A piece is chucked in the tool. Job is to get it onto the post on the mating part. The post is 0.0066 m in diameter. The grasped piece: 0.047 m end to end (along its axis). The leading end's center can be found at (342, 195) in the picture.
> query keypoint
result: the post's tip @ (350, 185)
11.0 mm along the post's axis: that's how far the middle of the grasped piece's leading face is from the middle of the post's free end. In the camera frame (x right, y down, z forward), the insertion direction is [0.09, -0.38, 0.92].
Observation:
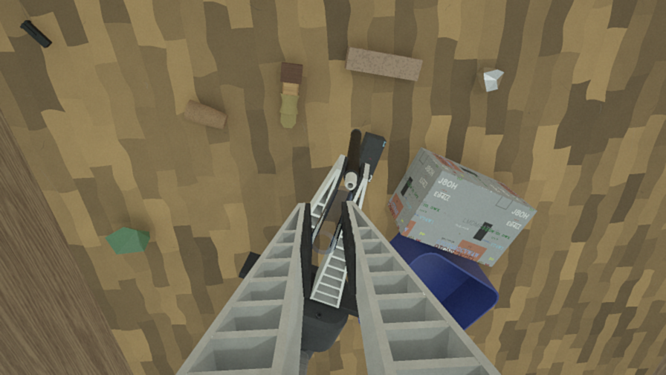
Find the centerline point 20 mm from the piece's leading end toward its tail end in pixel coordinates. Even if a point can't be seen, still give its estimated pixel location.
(335, 212)

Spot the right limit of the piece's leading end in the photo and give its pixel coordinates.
(352, 197)

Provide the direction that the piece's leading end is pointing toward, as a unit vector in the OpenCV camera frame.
[0.18, -0.36, 0.91]

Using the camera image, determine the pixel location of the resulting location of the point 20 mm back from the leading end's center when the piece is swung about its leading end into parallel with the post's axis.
(339, 212)

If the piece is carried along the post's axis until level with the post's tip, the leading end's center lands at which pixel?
(343, 187)

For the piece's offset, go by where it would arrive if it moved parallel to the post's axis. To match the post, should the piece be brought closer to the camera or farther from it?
Closer

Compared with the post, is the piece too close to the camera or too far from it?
Too far

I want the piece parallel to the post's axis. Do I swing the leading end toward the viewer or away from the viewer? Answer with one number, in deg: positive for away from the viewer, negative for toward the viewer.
0

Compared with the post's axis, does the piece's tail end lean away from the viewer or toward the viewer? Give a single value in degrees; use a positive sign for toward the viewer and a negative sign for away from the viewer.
0
